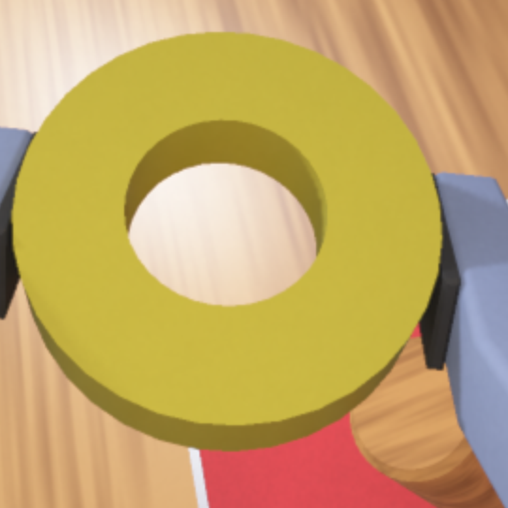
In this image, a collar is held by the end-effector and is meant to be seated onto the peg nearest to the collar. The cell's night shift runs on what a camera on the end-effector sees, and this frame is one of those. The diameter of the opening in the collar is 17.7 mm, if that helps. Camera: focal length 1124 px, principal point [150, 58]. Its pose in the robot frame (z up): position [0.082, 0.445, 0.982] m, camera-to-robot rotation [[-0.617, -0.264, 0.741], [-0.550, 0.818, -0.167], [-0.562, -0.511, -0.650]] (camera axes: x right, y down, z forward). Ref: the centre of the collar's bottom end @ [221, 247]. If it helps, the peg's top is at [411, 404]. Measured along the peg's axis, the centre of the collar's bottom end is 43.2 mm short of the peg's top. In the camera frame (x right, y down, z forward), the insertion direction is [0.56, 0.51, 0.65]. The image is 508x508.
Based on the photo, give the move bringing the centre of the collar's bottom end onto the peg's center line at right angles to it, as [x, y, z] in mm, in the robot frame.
[-0.6, 1.0, 0.0]

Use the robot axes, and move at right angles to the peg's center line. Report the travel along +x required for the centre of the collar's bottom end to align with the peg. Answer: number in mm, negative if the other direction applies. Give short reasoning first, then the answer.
Move right ≈ -0.2 mm, along [-0.75, -0.67, 0.00]
Move toward the bottom of the picture ≈ 1.2 mm, along [-0.67, 0.75, 0.00]
x: -0.2 × -0.75 + 1.2 × -0.67 = -0.7 mm
Answer: -0.7

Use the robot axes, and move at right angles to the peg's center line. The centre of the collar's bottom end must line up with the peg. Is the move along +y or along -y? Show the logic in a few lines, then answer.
Move right ≈ -0.2 mm, along [-0.75, -0.67, 0.00]
Move toward the bottom of the picture ≈ 1.2 mm, along [-0.67, 0.75, 0.00]
y: -0.2 × -0.67 + 1.2 × 0.75 = 1.0 mm
Answer: +y

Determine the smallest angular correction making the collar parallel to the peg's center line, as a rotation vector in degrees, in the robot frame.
[-18, 29, 0]

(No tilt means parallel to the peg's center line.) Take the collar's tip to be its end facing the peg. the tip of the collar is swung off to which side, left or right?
left

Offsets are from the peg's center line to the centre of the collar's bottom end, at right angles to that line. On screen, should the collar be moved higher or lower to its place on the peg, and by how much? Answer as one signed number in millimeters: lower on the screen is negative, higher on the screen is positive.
-1.2 mm

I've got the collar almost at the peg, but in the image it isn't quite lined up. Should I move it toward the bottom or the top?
bottom

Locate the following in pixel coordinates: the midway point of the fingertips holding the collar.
[227, 191]

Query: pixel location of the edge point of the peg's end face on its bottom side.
[421, 468]

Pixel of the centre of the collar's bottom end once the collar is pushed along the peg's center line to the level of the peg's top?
[411, 394]

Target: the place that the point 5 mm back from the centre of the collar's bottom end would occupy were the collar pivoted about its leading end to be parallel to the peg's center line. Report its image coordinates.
[193, 225]
